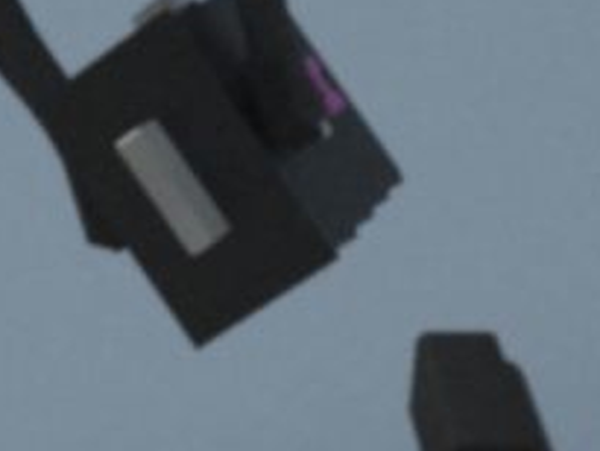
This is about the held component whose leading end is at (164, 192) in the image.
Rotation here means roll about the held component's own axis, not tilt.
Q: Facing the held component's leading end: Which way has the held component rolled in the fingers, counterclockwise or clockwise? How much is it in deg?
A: Counterclockwise, 4°

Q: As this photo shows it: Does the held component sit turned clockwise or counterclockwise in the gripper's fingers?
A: Counterclockwise
